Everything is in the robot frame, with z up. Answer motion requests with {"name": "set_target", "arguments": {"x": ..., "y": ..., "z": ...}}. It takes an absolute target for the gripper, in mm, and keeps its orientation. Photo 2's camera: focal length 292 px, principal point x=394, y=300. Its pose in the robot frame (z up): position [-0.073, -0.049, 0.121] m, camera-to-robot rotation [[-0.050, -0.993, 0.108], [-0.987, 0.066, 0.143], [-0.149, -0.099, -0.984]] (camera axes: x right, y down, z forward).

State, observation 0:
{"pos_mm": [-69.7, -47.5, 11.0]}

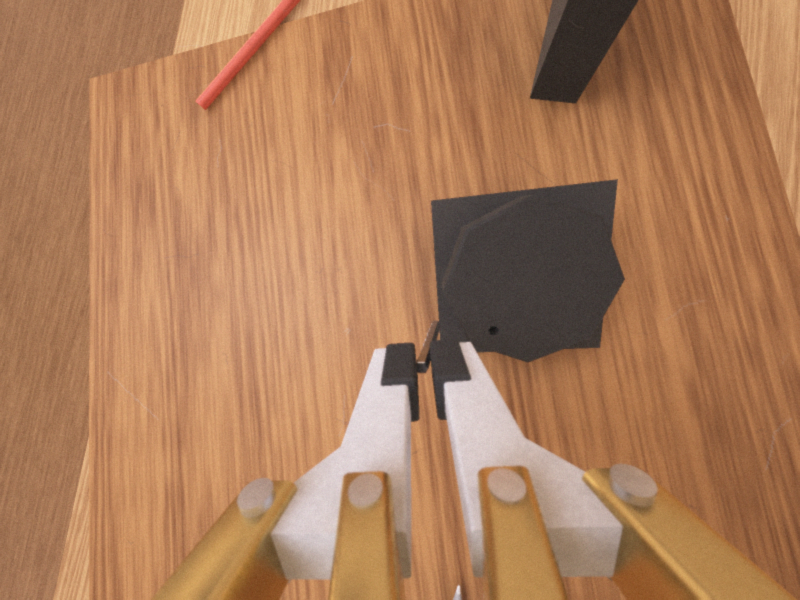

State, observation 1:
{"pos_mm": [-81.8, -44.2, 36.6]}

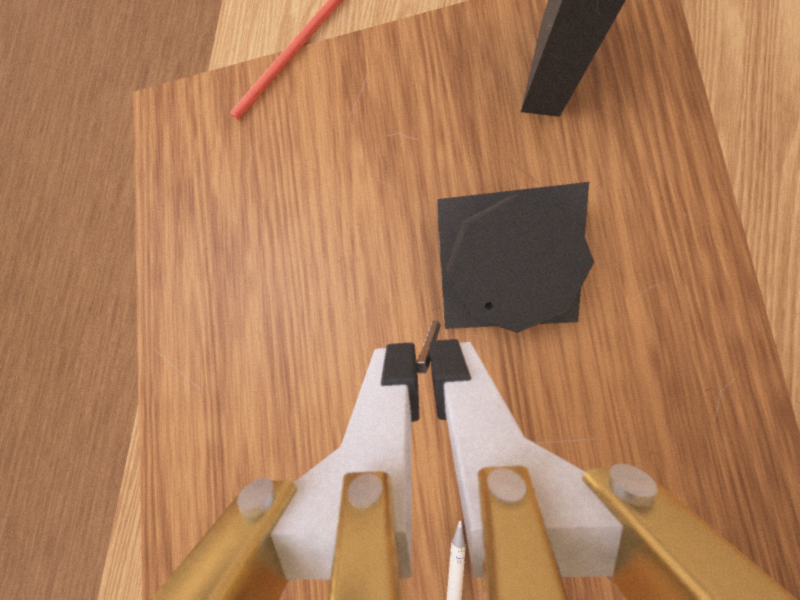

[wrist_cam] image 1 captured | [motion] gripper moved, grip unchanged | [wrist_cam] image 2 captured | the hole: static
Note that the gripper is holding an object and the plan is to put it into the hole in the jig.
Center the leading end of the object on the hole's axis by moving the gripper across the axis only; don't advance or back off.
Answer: {"name": "set_target", "arguments": {"x": -88.8, "y": -70.4, "z": 33.6}}
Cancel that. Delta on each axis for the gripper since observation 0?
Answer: [-12.1, 3.3, 25.6]
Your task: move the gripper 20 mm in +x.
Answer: {"name": "set_target", "arguments": {"x": -61.8, "y": -44.2, "z": 36.6}}
